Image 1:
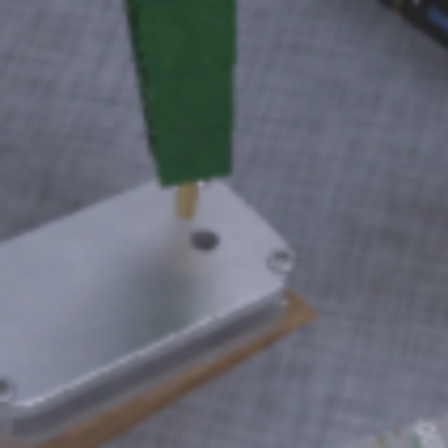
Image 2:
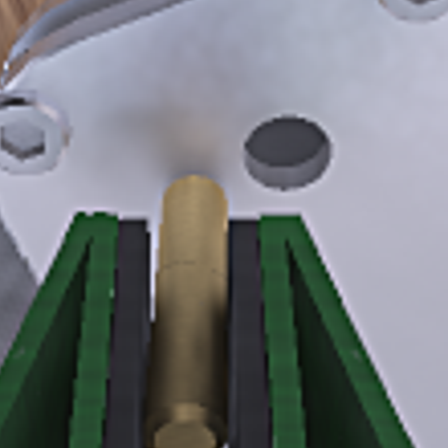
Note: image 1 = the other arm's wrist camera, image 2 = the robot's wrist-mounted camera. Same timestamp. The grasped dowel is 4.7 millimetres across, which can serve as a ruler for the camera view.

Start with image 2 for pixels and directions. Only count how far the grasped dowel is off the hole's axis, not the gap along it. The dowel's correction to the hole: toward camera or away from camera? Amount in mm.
Toward camera, 2.5 mm.
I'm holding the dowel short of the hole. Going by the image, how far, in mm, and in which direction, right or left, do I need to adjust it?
6.9 mm, right
